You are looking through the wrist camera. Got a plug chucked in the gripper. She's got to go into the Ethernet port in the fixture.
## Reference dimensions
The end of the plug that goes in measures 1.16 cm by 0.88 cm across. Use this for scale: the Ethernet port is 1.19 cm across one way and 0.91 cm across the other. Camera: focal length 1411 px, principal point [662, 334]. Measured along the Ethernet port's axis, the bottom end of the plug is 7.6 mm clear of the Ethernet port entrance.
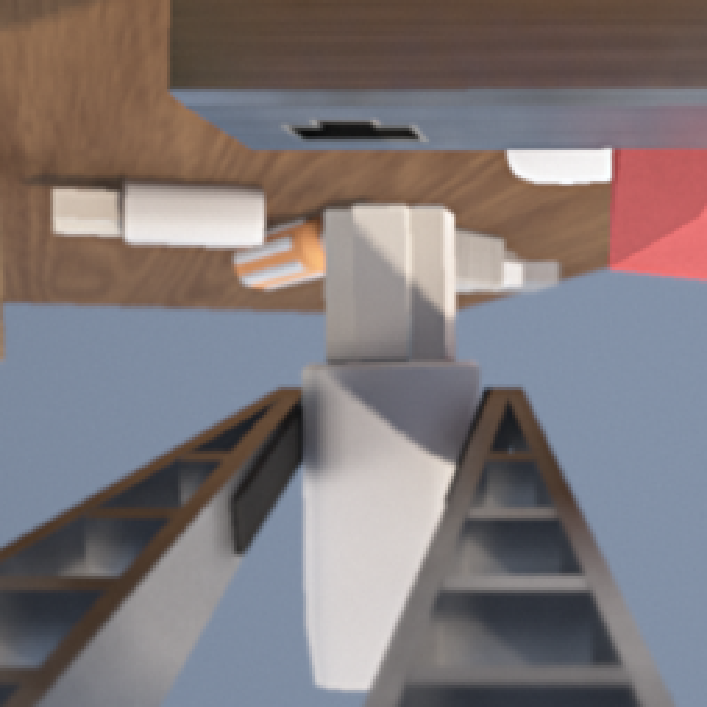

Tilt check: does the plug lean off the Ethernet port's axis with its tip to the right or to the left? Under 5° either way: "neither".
neither
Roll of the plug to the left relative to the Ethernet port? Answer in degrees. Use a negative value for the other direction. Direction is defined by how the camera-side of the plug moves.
-1
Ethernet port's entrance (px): [356, 133]
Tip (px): [390, 210]
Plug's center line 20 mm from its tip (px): [393, 413]
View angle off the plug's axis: 83°
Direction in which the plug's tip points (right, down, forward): [-0.02, -1.00, 0.03]
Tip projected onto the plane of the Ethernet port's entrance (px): [391, 134]
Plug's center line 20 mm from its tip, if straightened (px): [387, 413]
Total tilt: 2°
